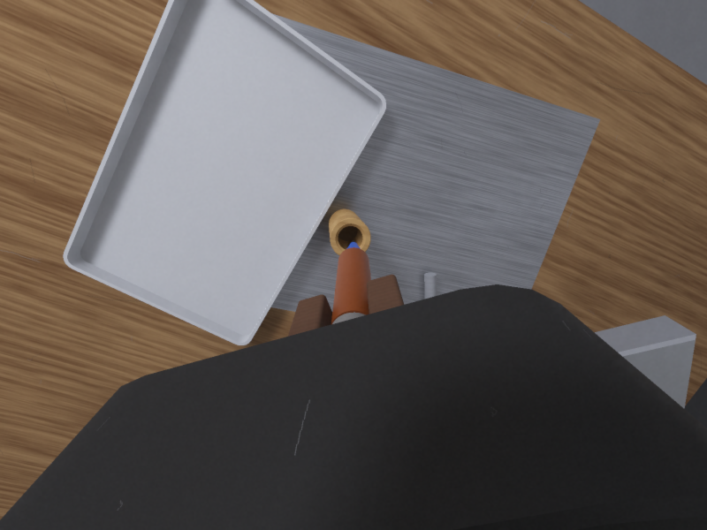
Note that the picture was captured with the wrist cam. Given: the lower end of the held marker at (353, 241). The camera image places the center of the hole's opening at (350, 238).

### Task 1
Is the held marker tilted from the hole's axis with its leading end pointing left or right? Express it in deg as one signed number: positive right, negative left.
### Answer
+5.1
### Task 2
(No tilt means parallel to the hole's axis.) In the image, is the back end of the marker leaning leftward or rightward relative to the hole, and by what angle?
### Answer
Leftward, 5.1°
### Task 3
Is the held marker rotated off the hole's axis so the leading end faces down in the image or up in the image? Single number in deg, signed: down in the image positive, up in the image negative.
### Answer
-8.5
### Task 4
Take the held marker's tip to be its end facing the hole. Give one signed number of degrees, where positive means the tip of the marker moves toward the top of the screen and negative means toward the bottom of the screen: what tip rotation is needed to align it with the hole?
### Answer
-8.5
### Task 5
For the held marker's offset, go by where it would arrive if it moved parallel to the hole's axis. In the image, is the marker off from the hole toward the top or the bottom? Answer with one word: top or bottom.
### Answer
top
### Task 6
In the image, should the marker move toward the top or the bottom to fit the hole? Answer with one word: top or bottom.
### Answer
bottom
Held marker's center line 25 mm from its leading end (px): (353, 259)
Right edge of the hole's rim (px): (363, 238)
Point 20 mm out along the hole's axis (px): (353, 245)
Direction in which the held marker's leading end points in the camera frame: [0.00, -0.41, 0.91]
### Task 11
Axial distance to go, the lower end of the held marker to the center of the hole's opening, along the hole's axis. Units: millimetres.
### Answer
Can't tell exactly from nearly end-on: about 16 to 35 mm. A side view would settle it.
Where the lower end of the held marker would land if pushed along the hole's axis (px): (350, 235)
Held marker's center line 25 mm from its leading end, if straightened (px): (358, 251)
